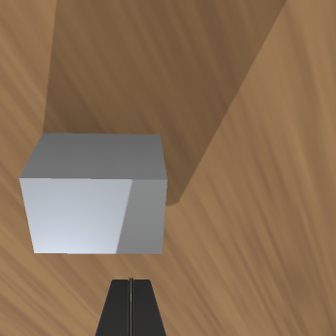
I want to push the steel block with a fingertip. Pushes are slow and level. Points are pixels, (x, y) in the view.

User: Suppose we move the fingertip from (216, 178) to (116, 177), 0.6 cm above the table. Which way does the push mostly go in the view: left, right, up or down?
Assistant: left

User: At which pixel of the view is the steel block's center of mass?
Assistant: (100, 191)

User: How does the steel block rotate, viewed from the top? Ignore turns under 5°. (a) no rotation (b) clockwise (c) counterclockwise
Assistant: a
